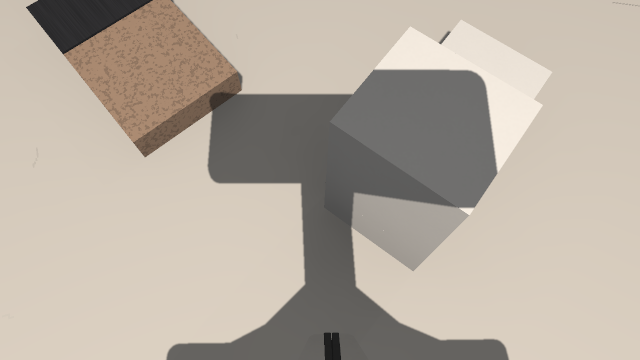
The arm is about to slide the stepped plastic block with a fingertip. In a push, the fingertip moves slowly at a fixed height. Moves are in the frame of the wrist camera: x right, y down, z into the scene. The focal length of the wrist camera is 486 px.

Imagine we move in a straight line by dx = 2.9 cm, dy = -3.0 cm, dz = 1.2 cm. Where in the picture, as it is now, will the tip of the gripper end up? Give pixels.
(449, 200)

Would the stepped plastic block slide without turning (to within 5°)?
No

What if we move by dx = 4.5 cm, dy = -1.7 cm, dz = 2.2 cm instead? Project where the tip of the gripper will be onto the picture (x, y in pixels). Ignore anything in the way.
(499, 250)
